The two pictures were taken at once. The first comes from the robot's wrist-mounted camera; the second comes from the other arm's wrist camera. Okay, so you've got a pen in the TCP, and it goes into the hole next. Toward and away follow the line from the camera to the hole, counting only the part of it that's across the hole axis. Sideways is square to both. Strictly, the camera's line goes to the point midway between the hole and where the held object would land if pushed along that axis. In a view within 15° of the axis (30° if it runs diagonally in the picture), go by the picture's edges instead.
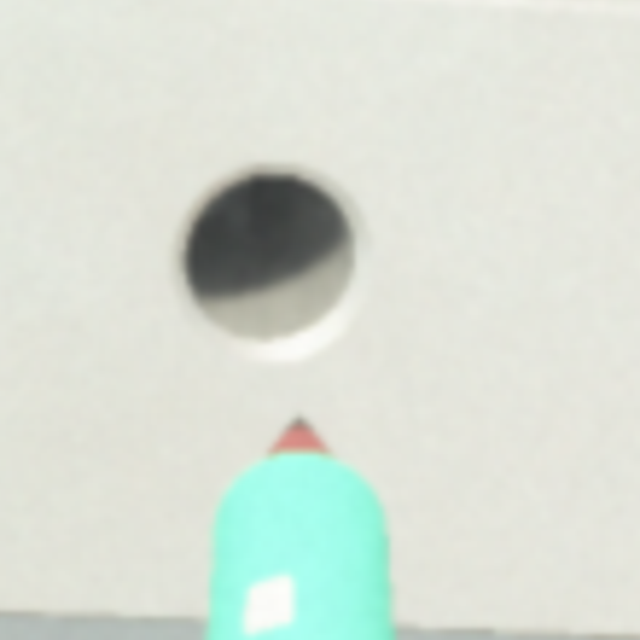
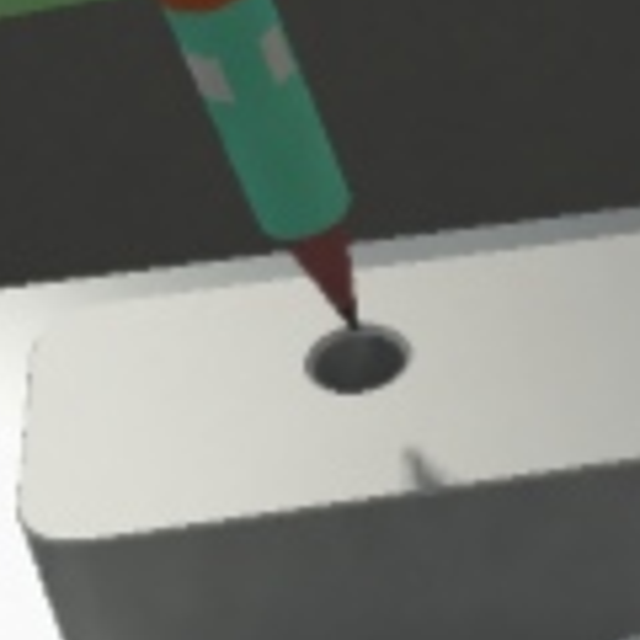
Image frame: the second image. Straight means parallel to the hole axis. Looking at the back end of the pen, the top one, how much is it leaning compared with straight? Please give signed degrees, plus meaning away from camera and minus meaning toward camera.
-2°
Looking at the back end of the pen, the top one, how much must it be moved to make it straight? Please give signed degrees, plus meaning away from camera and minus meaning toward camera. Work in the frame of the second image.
+2°
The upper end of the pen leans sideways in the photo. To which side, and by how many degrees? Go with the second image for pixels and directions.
Left, 9°
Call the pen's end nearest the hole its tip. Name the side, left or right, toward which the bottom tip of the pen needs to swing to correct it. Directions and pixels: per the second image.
left
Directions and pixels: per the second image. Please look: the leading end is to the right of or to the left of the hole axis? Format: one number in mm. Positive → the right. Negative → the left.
0
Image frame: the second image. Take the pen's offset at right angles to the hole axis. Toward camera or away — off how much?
7 mm toward the camera.
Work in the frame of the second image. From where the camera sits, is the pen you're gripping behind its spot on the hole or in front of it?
In front
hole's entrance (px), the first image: x=272, y=262
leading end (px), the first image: x=299, y=424
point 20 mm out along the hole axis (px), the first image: x=327, y=358
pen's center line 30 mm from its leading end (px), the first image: x=300, y=618
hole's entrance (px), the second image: x=358, y=358
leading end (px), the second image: x=355, y=328
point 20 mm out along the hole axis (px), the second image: x=332, y=222
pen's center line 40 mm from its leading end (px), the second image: x=233, y=41
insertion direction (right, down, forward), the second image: [0.00, 0.75, 0.66]
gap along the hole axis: 10 mm
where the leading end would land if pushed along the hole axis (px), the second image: x=368, y=396
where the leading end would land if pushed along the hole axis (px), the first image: x=273, y=373
